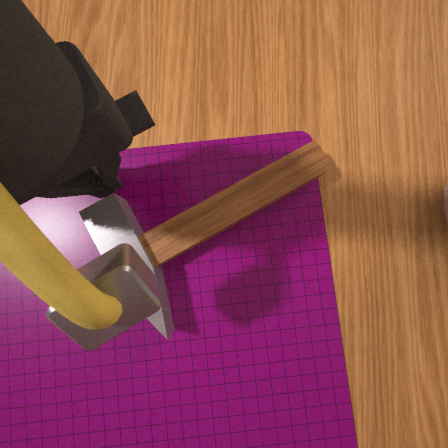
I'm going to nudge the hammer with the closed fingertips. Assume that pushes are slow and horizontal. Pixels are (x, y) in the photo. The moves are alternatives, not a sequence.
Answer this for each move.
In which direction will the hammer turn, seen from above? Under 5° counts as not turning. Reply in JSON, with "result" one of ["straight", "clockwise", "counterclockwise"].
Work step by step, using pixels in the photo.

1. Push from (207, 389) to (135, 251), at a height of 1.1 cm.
Center of mass: (139, 251)
Looking along the push, its line passes 0.4 cm left of the center of mass.
The fingertip meets that side 54° from head-on, so it slides along it, and the force ends up left of the center of mass.
That turns it clockwise.
Answer: {"result": "clockwise"}

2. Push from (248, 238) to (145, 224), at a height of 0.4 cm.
Center of mass: (139, 251)
Looking along the push, its line passes 2.2 cm right of the center of mass.
Pushing on the right turns it counterclockwise.
Answer: {"result": "counterclockwise"}
